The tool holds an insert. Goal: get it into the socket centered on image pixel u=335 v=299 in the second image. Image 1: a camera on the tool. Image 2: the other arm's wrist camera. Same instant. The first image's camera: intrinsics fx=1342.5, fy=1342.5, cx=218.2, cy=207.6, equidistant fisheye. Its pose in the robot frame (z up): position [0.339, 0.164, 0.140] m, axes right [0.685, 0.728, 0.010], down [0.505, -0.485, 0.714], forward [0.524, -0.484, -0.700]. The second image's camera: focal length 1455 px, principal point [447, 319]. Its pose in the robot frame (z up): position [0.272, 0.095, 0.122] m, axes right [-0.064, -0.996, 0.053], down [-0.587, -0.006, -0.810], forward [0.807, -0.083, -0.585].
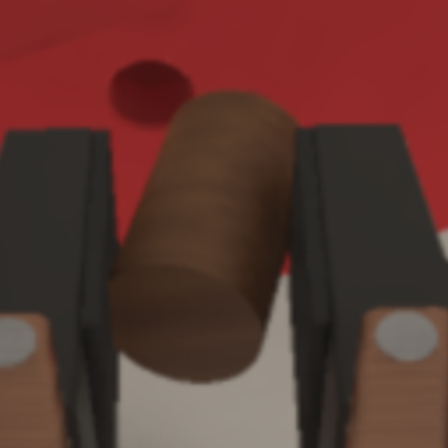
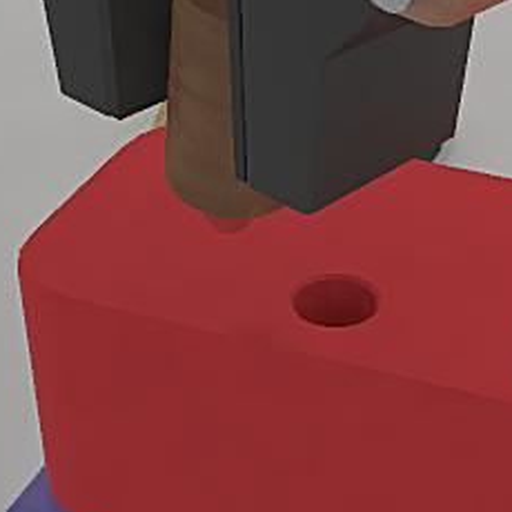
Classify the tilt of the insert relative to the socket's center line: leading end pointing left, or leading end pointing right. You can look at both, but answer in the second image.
left

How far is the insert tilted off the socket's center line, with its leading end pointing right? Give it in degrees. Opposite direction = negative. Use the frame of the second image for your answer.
-6

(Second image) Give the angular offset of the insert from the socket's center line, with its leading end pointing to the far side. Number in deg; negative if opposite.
12

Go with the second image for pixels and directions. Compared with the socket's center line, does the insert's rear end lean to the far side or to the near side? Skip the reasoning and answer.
near side

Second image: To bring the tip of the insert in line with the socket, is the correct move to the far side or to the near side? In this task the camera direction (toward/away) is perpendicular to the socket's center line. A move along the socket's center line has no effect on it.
near side

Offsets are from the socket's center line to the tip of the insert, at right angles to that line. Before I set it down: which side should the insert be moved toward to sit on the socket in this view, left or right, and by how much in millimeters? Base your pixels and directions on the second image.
Right, 11.6 millimeters

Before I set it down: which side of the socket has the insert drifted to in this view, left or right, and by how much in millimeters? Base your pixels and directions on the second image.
Left, 11.6 millimeters
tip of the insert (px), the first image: [253, 105]
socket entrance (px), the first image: [150, 96]
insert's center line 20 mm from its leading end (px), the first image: [210, 236]
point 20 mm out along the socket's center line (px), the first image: [144, 229]
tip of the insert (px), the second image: [228, 221]
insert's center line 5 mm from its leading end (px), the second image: [231, 187]
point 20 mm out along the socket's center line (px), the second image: [336, 140]
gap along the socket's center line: 7.9 mm
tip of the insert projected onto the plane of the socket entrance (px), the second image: [230, 280]
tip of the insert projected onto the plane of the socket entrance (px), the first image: [251, 56]
